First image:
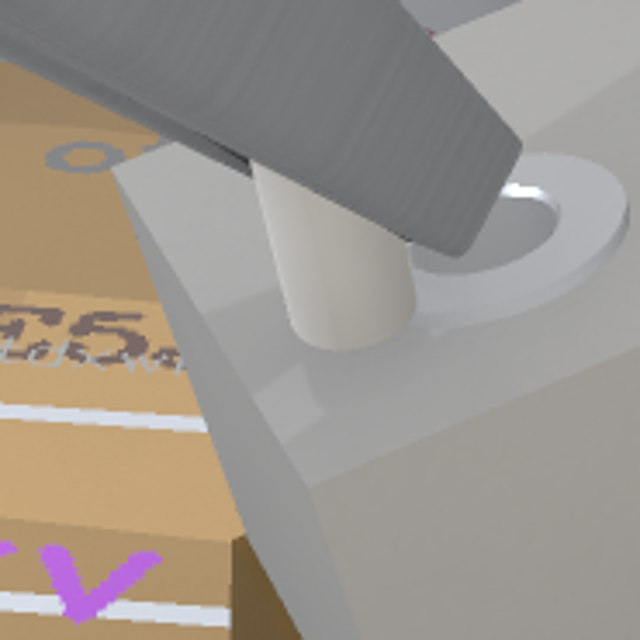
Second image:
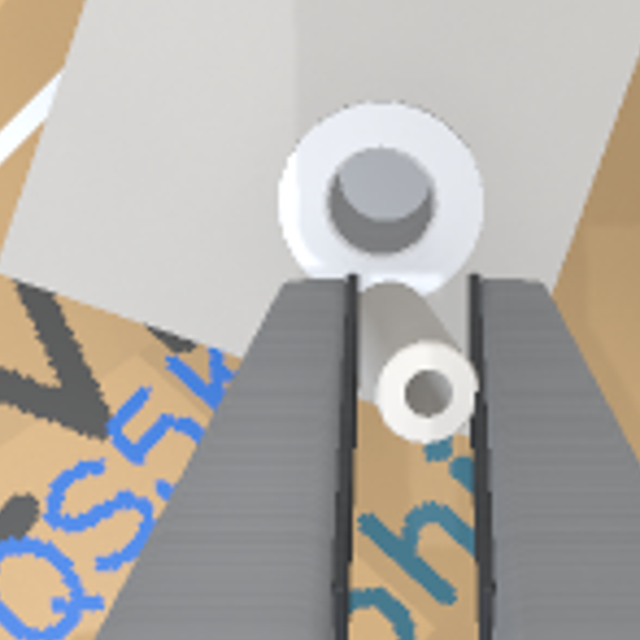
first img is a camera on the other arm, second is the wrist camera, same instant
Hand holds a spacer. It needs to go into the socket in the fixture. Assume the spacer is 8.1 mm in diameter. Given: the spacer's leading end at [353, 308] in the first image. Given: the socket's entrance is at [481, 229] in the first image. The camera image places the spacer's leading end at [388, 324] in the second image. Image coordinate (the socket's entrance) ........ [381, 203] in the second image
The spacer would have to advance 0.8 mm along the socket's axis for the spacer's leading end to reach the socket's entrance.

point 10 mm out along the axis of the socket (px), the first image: [443, 95]
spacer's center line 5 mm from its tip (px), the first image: [339, 245]
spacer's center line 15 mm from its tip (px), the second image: [413, 367]
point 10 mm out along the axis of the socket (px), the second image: [379, 221]
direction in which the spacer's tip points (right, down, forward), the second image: [-0.15, -0.08, 0.98]
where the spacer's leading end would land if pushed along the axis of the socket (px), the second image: [388, 322]
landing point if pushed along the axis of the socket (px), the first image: [357, 318]

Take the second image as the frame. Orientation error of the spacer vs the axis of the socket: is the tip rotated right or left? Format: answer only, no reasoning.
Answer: left

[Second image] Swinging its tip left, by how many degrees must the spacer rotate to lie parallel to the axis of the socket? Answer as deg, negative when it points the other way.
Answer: -9

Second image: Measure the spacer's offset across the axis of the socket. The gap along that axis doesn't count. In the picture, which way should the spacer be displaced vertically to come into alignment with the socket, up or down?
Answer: Up

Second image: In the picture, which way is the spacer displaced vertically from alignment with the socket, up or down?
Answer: Down

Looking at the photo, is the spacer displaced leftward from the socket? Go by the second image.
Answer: No

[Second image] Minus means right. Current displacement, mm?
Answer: -0.7 mm

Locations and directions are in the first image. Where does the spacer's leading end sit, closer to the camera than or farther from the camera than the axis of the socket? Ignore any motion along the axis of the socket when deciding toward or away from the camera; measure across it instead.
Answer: closer

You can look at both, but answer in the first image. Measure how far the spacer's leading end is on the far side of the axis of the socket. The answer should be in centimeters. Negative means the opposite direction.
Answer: -0.64
